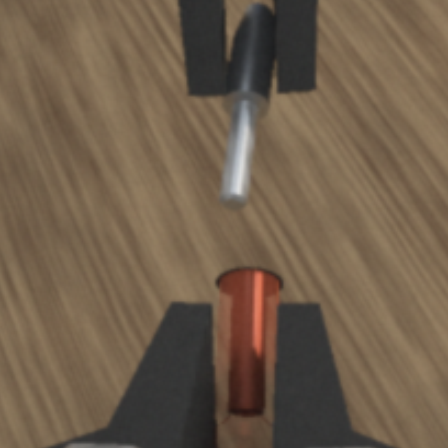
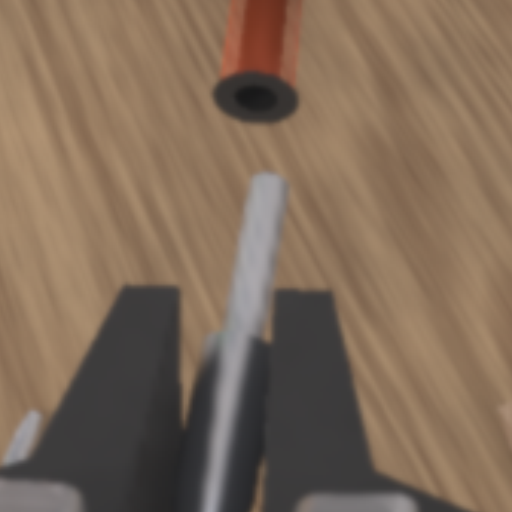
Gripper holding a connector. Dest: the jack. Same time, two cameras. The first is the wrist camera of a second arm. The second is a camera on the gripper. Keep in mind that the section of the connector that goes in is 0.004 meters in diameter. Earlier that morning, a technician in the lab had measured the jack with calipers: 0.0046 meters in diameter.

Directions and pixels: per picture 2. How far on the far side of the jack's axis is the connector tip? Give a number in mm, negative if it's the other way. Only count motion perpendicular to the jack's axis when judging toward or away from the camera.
-2.3
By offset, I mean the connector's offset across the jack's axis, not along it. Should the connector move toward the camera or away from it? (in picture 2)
away
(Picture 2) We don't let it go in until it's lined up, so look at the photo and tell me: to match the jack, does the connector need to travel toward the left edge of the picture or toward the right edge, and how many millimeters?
Toward the left edge, 2.4 mm
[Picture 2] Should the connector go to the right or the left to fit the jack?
It should go to the left.
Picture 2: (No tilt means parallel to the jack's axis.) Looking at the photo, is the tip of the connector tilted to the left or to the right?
To the right.
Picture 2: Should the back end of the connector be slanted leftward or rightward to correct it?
It should be slanted rightward.
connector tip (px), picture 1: [232, 204]
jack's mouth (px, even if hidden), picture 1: [249, 283]
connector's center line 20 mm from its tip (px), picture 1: [247, 96]
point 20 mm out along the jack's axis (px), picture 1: [253, 162]
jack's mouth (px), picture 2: [255, 98]
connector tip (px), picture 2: [270, 179]
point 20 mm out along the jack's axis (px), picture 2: [236, 268]
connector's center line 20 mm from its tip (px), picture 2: [236, 369]
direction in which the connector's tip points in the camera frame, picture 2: [0.15, -0.80, 0.58]
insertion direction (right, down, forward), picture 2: [0.08, -0.80, 0.59]
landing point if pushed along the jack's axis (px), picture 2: [280, 87]
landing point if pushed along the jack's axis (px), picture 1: [229, 276]
